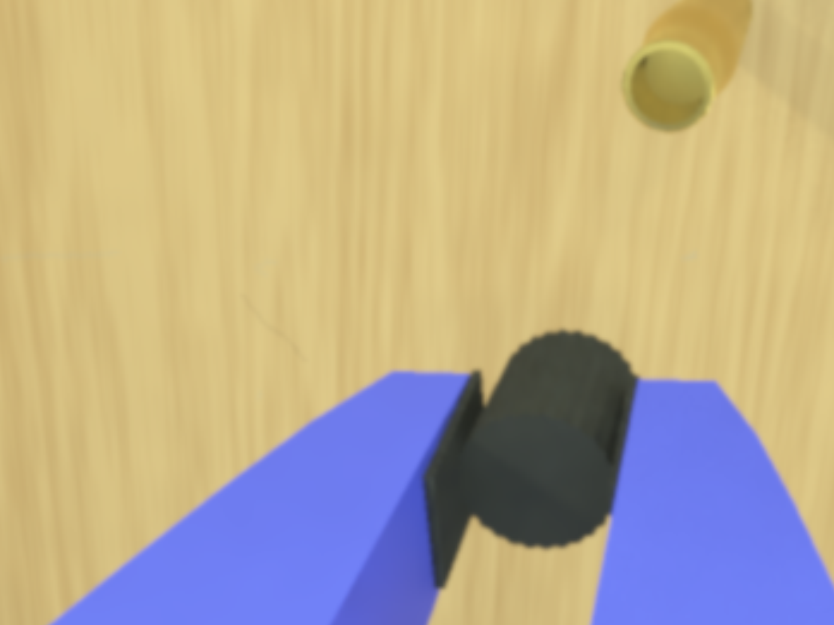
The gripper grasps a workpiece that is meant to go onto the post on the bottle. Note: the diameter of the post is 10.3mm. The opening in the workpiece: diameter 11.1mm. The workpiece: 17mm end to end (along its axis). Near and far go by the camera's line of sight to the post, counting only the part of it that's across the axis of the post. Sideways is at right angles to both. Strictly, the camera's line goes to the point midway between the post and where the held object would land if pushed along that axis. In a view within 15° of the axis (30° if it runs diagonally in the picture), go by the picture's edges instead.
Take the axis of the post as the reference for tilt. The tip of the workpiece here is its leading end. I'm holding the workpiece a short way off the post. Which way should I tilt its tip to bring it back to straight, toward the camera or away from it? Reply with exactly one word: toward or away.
away
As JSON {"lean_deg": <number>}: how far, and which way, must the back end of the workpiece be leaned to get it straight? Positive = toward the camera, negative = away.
{"lean_deg": 3}
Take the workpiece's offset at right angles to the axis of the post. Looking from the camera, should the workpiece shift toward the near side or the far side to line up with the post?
Near side
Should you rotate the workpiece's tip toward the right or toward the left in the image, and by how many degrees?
Toward the right, 2°
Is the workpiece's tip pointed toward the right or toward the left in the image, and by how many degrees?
Toward the left, 2°
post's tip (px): (667, 87)
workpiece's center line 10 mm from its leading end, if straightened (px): (550, 437)
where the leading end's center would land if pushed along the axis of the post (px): (593, 342)
